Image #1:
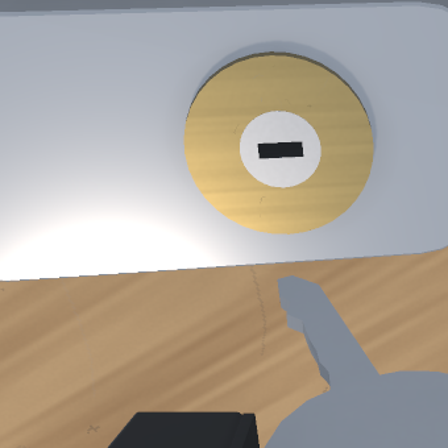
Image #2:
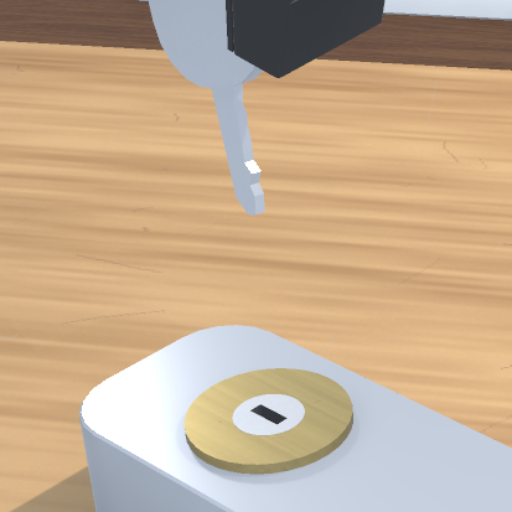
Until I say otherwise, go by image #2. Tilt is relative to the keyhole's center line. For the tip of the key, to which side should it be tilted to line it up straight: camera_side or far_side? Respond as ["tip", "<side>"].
["tip", "far_side"]

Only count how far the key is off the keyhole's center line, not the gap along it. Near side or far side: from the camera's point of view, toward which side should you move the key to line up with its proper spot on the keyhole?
Near side

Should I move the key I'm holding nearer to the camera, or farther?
I should move it nearer.

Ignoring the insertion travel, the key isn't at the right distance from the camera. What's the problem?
It's too far from the camera.

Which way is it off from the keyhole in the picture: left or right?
Right

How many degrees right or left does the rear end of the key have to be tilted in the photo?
6° right.

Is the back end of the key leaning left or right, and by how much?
Left, 6°

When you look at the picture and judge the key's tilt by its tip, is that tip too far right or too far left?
The tip is too far right.
